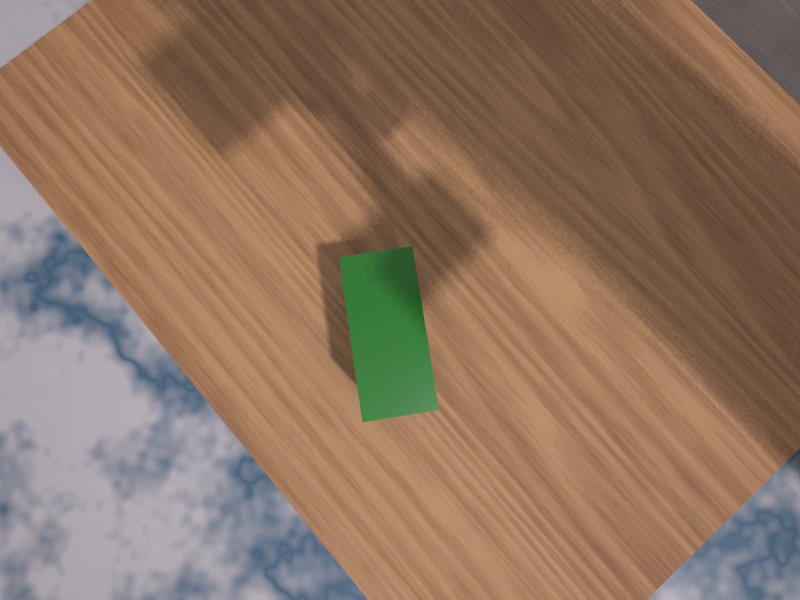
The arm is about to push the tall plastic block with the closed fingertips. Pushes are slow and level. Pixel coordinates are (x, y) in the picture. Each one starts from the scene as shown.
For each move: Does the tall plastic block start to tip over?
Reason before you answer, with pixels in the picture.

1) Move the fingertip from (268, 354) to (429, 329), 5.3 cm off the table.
Center of mass: (390, 338)
The push is 5.3 cm up, and the edge of the base is 1.1 cm past the center of mass.
Tipping takes table friction over about 0.2, and most tables have more.
Answer: Yes

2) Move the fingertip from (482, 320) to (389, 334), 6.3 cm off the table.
Center of mass: (390, 338)
The push is 6.3 cm up, and the edge of the base is 1.1 cm past the center of mass.
Tipping takes table friction over about 0.2, and most tables have more.
Answer: Yes
